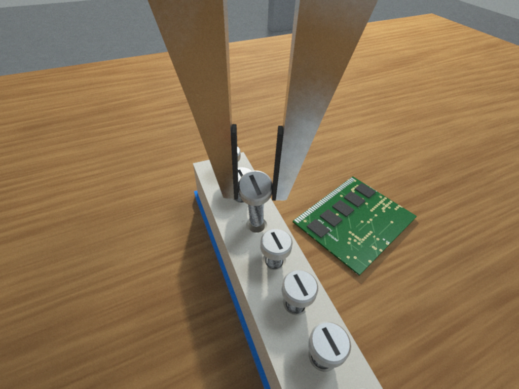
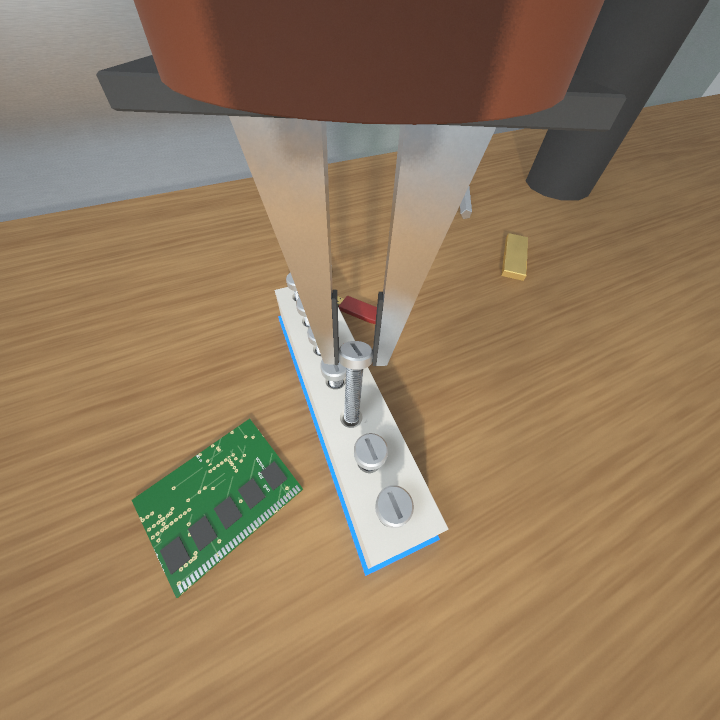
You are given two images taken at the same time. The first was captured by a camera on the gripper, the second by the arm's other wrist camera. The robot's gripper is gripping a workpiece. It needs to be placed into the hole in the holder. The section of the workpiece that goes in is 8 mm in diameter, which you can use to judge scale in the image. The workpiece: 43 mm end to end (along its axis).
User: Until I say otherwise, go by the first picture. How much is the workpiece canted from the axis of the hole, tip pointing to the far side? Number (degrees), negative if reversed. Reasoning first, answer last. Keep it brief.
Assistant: If it were straight, the workpiece would be seen about 40° from end-on
It's seen about 21° from end-on
Its tail end leans 40 - 21 = 19° to the near side, so its tip points to the far side
Final answer: 19
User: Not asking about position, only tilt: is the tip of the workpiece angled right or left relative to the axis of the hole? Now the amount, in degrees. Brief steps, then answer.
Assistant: Tip at (256, 220)
30 mm back along its center line: (255, 197)
If it were straight, that would be at (258, 181)
The difference has a component of 1.7 px left
At about 2.09 px/mm, that's 1.7 / 2.09 = 0.8 mm
Its tail end leans asin(0.8 / 30) = 2° that way, so its tip points right
Final answer: 2 degrees right
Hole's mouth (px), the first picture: (256, 224)
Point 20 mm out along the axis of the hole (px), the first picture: (257, 200)
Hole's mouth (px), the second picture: (351, 417)
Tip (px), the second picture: (351, 417)
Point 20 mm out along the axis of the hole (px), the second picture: (351, 399)
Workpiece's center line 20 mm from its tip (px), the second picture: (353, 388)
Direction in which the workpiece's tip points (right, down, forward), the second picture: [-0.07, 0.81, 0.58]
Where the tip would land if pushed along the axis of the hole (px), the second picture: (351, 419)
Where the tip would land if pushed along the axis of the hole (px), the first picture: (256, 222)
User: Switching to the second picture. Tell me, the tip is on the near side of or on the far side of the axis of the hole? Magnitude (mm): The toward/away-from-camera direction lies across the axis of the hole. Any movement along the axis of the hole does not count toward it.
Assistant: 1.3 mm to the near side
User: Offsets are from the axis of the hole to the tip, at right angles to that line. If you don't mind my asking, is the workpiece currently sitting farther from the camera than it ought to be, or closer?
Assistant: closer
